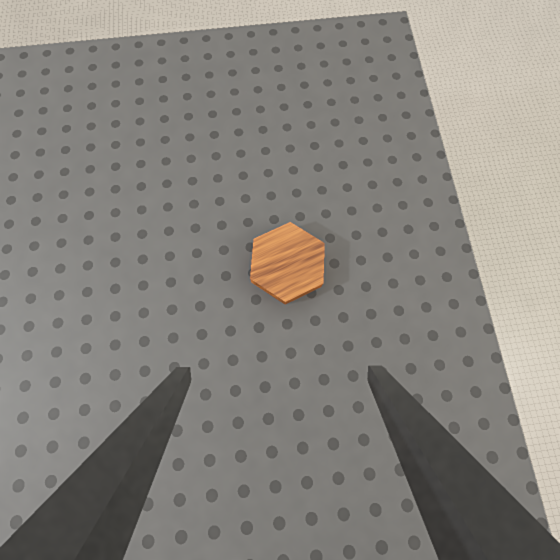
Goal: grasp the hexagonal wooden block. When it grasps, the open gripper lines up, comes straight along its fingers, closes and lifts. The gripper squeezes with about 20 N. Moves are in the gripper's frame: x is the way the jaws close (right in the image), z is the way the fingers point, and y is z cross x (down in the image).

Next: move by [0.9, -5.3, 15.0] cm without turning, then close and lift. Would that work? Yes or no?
No
